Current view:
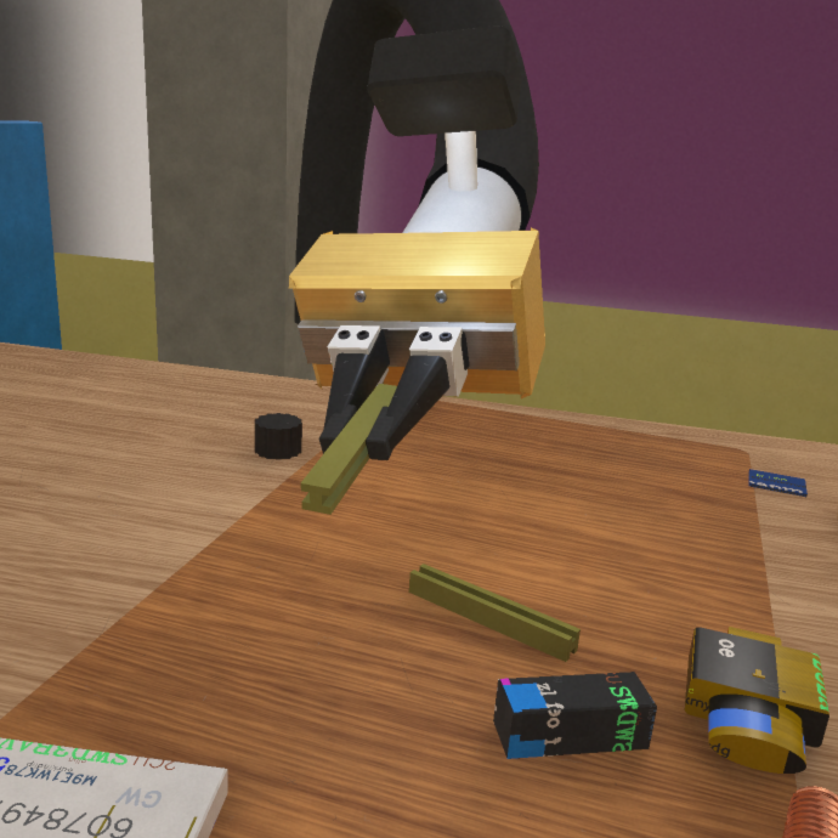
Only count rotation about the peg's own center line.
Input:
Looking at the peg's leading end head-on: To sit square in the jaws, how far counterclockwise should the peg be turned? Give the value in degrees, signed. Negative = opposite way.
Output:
6
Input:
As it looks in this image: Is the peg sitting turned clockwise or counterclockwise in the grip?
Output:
Clockwise
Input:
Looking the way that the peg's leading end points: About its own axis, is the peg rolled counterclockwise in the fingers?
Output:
Yes
